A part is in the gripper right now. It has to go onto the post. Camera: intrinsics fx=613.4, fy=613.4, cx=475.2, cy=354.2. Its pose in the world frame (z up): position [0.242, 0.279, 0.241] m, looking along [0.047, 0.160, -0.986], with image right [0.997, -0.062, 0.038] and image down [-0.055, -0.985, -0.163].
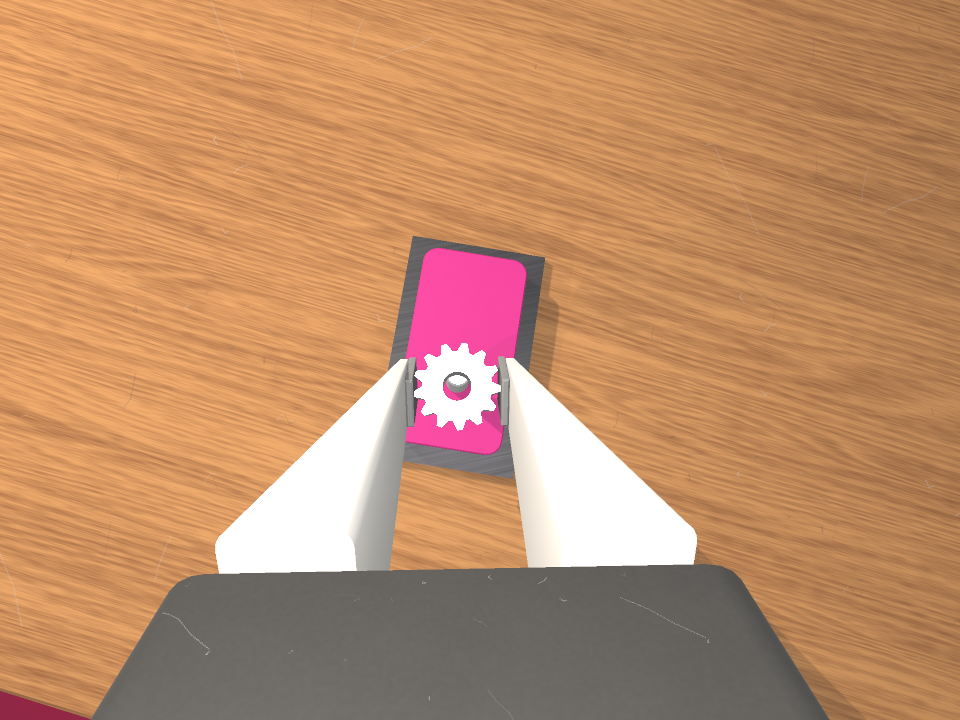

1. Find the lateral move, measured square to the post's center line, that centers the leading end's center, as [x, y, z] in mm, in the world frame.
[0.7, 5.8, 0.0]
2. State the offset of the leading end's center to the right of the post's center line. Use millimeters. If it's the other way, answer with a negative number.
-0.3
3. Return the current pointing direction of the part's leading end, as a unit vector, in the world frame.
[0.01, 0.05, -1.00]
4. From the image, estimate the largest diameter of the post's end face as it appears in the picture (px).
21
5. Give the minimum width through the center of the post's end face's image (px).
21
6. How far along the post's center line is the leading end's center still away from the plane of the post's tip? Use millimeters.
Unclear from nearly end-on: roughly 5 to 27 mm. A side view would help.
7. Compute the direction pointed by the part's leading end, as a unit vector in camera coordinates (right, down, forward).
[-0.03, 0.11, 0.99]
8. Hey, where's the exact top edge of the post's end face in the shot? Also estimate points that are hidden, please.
(458, 363)
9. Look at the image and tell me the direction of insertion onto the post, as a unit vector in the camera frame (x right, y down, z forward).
[-0.04, 0.16, 0.99]
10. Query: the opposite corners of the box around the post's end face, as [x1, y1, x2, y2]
[447, 363, 468, 384]
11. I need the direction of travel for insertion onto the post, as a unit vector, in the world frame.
[0.00, 0.00, -1.00]
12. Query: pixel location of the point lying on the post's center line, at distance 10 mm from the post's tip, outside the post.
(458, 369)
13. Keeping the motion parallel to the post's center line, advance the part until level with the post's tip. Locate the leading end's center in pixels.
(456, 391)
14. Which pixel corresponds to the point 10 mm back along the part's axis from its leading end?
(457, 387)
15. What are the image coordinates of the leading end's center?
(457, 388)
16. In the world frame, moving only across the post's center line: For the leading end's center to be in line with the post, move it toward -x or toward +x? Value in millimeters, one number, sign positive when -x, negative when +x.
-0.7
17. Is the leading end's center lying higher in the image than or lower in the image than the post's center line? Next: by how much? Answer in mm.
5.9 mm lower
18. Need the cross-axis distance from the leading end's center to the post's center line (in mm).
5.9
